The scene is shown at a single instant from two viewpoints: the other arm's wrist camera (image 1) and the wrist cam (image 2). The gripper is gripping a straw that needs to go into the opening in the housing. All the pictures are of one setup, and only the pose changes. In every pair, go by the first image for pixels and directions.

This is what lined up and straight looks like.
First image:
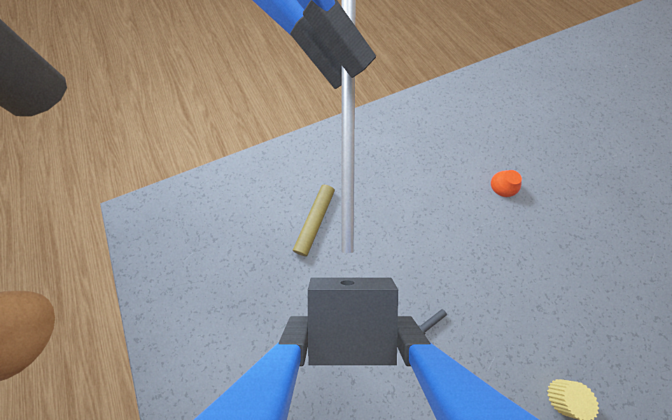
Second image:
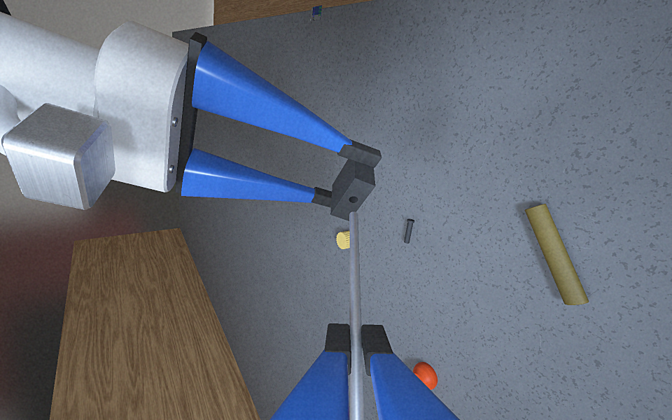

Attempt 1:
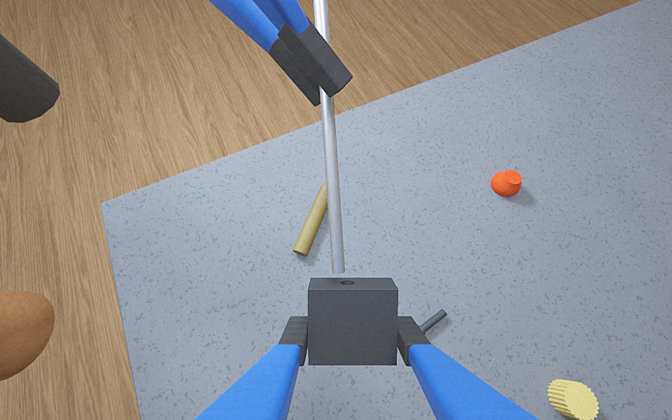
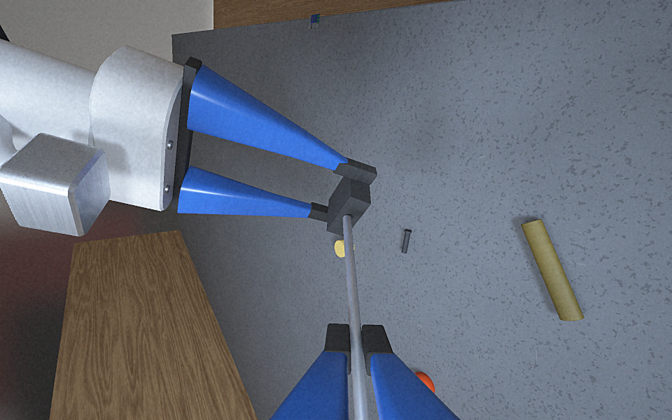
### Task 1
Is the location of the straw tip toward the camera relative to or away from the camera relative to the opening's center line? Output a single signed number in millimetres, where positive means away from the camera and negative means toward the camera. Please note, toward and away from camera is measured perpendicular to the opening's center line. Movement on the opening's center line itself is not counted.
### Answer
-3.9

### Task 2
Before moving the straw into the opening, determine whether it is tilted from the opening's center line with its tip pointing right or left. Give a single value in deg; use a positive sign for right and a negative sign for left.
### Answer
3.9

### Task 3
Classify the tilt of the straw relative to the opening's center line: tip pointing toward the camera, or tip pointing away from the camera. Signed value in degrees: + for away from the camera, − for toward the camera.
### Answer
-1.7

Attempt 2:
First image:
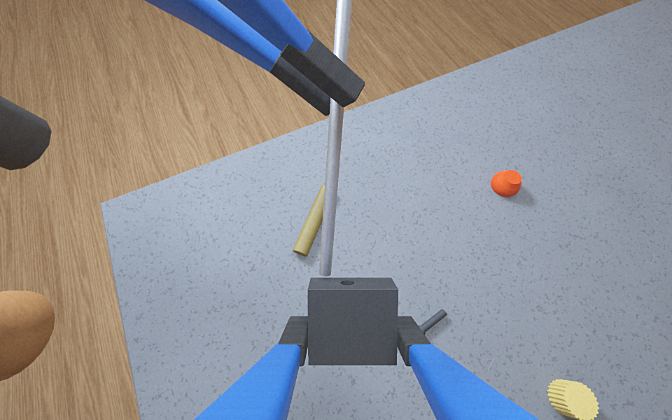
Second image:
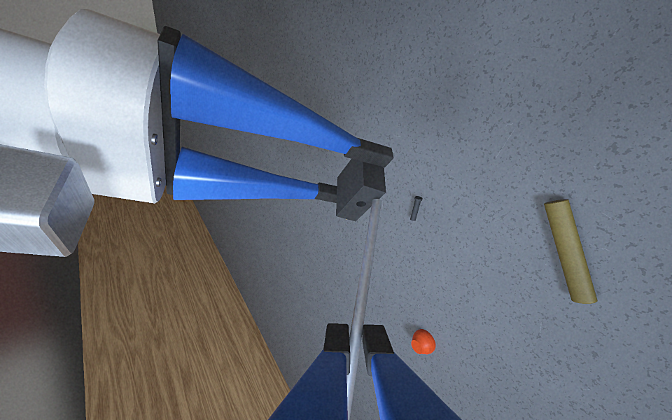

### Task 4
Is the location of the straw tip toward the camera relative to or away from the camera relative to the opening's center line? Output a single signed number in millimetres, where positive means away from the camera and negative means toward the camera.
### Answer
5.2

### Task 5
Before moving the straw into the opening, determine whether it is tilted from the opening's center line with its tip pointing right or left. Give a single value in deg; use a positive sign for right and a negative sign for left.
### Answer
-4.3

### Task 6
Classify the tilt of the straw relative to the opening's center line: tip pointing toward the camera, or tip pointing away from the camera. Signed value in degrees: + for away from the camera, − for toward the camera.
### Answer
9.0

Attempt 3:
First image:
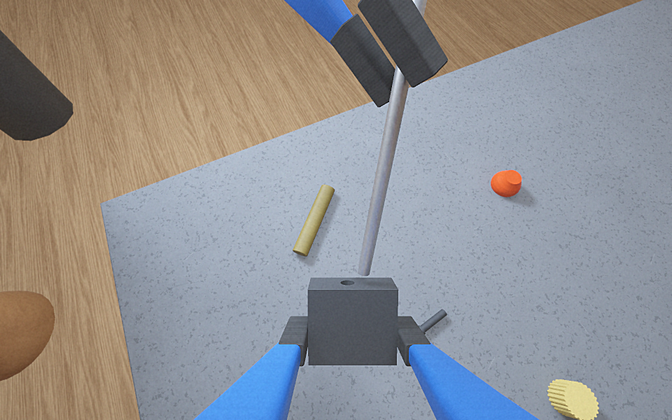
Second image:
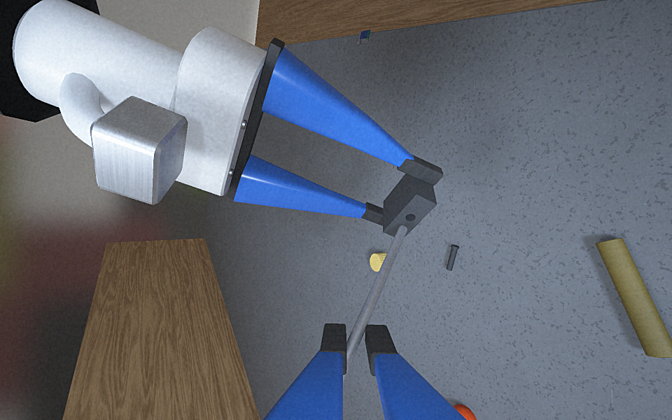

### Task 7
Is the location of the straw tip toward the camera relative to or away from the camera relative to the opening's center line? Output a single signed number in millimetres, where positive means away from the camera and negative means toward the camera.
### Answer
-0.9

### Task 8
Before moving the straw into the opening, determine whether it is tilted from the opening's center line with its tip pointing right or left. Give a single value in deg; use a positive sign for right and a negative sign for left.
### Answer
-8.6

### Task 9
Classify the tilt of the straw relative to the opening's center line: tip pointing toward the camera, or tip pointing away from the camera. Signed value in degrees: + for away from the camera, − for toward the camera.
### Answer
16.1
